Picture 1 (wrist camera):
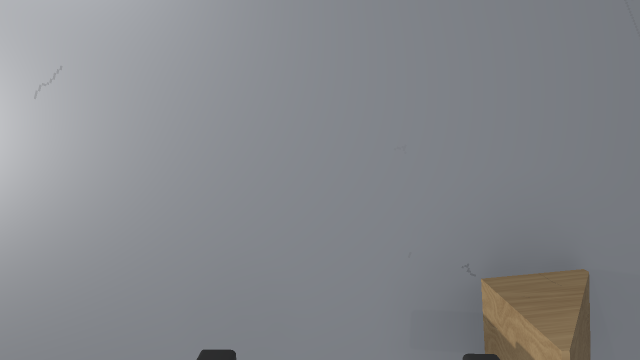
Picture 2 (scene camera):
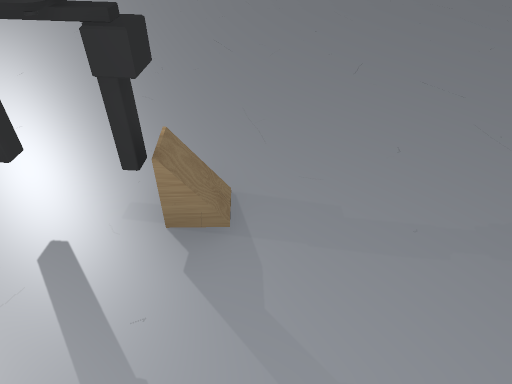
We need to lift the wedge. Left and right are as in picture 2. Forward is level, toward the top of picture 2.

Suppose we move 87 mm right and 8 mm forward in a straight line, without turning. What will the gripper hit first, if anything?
The wedge
